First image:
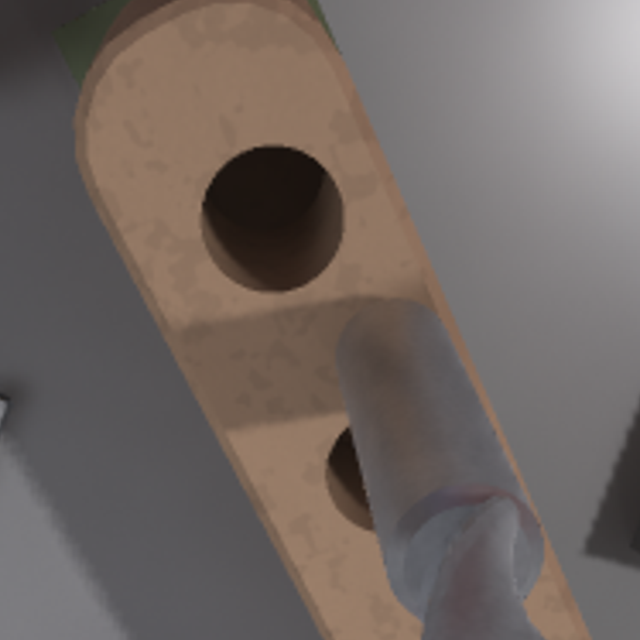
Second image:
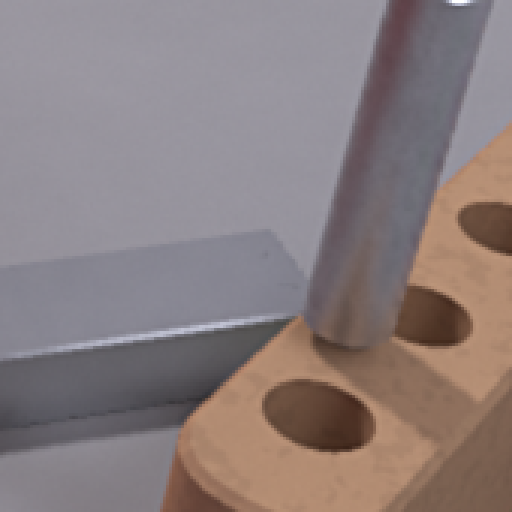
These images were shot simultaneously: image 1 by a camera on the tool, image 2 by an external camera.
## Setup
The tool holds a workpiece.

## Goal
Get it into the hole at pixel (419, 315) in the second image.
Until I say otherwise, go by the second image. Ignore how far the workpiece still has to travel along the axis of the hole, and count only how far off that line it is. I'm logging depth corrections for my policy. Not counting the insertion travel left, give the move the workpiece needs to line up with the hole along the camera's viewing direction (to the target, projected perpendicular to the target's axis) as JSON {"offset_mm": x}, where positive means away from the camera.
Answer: {"offset_mm": 10.5}
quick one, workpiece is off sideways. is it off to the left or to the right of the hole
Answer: to the left
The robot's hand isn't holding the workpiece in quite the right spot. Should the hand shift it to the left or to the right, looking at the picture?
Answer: It should shift it to the right.
